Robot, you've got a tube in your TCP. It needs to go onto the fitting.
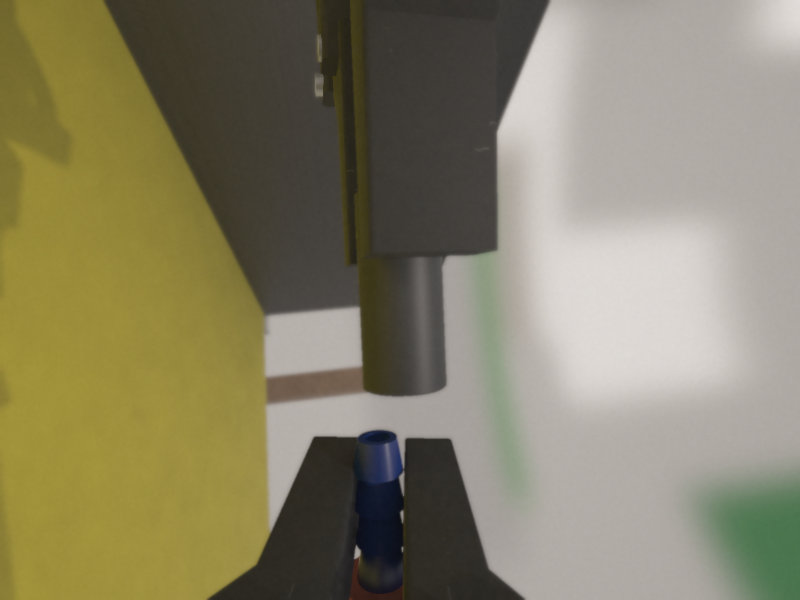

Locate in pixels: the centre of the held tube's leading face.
(405, 386)
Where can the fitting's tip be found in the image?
(377, 436)
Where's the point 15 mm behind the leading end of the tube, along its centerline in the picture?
(401, 297)
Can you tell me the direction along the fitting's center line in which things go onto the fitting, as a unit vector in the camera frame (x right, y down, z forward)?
[0.03, 1.00, 0.08]
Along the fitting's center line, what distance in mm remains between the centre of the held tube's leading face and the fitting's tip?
10.3 mm
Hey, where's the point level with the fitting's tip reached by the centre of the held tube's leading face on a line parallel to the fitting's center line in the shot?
(406, 445)
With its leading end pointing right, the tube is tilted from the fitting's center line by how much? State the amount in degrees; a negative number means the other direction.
1
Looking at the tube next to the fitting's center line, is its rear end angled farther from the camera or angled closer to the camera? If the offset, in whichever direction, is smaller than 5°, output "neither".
neither
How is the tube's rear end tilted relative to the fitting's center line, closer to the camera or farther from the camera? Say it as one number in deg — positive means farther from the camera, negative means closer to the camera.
3
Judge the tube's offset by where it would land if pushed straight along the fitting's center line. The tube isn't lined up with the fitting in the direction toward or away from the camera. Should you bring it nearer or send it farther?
Farther
